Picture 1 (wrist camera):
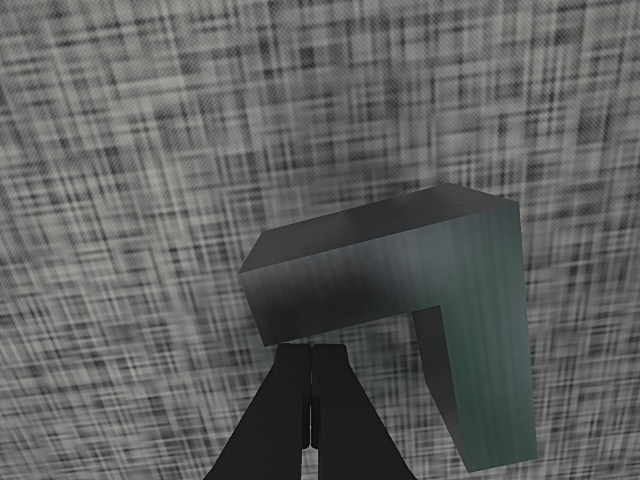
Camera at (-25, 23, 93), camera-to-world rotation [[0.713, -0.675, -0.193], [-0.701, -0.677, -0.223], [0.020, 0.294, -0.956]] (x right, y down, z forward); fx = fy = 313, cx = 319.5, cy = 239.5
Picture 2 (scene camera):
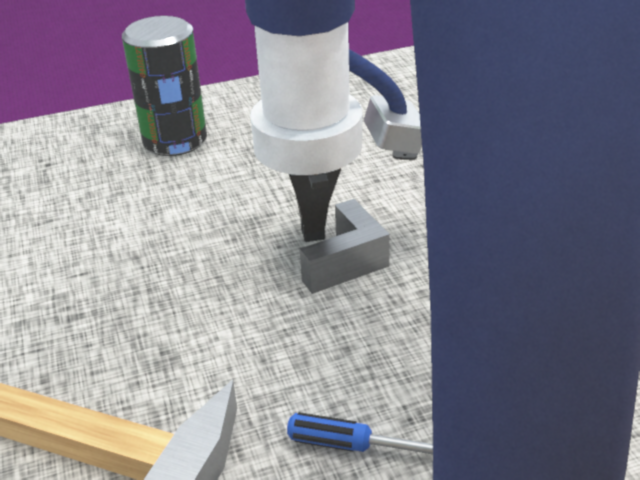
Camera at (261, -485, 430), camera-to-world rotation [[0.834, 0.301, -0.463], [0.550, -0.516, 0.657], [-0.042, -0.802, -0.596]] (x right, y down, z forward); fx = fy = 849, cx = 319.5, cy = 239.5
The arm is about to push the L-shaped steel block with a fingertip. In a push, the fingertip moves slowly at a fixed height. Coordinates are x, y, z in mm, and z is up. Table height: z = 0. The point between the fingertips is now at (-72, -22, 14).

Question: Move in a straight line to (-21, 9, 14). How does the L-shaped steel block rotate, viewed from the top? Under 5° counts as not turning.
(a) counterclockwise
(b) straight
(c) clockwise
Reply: c

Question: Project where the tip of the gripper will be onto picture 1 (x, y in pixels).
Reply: (366, 174)

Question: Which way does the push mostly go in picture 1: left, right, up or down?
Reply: up

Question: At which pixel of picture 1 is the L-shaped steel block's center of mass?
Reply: (415, 299)

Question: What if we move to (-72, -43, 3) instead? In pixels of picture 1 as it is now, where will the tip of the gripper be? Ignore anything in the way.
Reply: (353, 381)

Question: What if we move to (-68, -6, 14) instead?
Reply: (280, 325)

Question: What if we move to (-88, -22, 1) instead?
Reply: (277, 371)

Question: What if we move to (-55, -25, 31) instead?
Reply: (367, 382)
